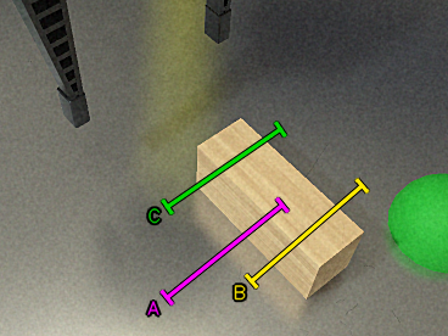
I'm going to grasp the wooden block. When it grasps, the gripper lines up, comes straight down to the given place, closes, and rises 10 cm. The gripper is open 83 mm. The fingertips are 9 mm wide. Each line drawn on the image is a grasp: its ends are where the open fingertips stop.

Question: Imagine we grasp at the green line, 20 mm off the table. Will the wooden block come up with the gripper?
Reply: Yes.
